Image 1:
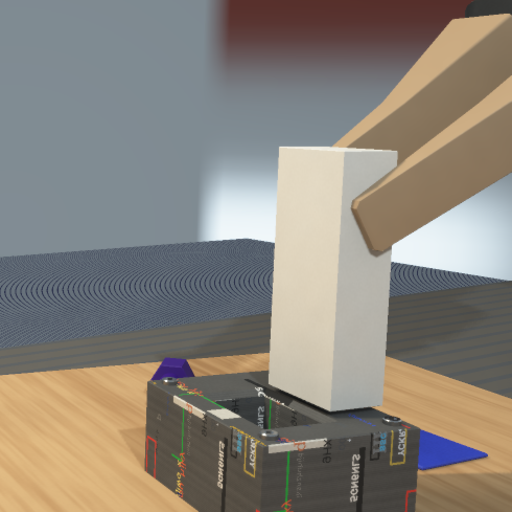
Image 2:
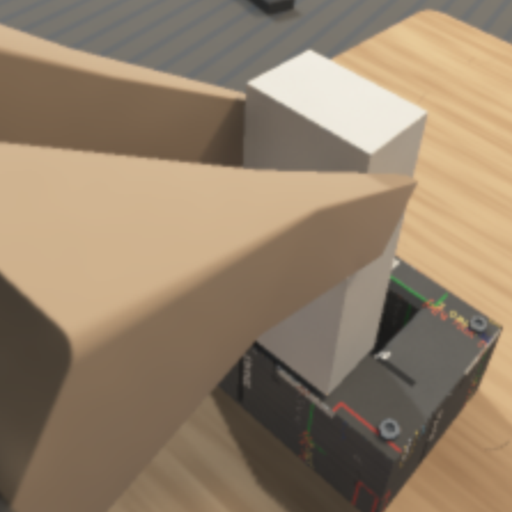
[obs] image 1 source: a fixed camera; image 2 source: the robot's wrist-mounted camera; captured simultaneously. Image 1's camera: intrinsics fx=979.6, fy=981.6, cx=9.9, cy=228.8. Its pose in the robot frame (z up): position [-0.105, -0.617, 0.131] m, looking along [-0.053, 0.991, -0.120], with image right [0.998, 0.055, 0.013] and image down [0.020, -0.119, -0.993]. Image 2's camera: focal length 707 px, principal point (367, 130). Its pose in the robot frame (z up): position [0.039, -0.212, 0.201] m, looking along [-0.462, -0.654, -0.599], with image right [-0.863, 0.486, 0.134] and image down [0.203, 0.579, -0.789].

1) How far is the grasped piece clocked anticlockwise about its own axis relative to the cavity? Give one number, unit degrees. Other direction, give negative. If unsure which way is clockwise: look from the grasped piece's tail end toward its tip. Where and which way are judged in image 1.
1
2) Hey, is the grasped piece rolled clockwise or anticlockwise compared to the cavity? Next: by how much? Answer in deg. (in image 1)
anticlockwise, 1 deg
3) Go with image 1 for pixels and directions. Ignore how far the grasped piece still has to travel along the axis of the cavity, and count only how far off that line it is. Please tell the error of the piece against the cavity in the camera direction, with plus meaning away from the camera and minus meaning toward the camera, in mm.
+13 mm
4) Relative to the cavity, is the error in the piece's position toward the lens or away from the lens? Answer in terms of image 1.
Away from the lens
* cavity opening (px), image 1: (265, 407)
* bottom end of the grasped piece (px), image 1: (323, 394)
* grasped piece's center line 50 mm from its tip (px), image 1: (331, 237)
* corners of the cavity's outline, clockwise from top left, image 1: (207, 395), (264, 389), (328, 419), (266, 426)
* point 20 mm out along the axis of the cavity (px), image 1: (268, 343)
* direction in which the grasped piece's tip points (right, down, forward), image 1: [-0.01, 0.99, 0.12]
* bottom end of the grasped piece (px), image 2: (305, 336)
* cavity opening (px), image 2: (354, 294)
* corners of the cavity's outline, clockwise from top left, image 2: (285, 284), (334, 245), (422, 305), (376, 352)
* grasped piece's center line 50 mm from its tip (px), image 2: (323, 198)
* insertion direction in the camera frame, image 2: [-0.13, 0.79, 0.60]
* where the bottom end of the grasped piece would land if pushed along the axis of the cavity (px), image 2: (304, 341)
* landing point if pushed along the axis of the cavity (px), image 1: (323, 400)
